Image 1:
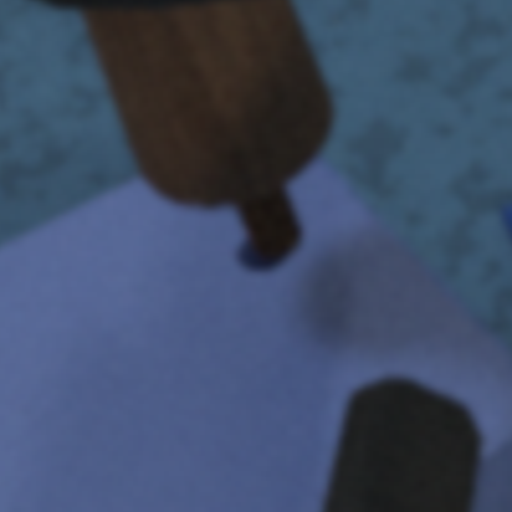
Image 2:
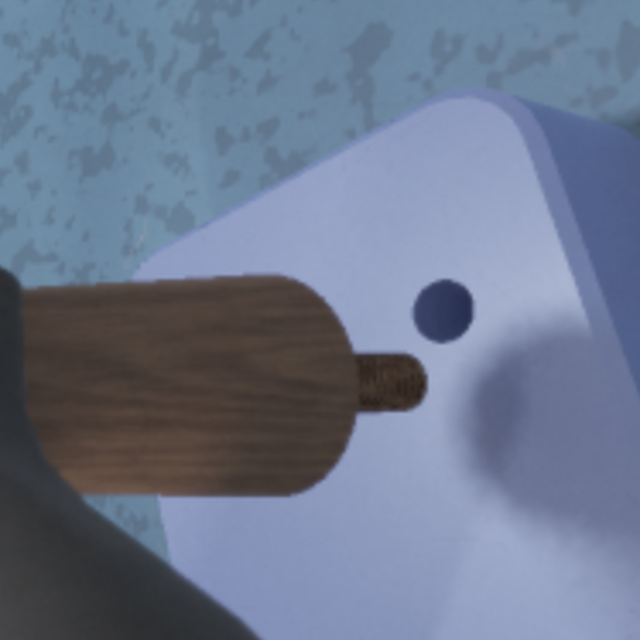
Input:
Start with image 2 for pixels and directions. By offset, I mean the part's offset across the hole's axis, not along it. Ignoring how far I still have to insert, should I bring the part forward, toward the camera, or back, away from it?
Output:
I should bring it back.
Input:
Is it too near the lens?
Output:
Yes
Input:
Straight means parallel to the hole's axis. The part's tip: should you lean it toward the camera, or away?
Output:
away
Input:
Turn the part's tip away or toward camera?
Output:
away
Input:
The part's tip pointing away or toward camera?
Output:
toward
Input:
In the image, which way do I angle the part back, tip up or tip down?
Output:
Tip down
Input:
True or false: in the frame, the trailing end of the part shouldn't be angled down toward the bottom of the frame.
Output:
True
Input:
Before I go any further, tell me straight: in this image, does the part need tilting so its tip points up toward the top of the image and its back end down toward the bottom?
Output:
No
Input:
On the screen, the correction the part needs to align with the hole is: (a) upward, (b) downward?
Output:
(a) upward
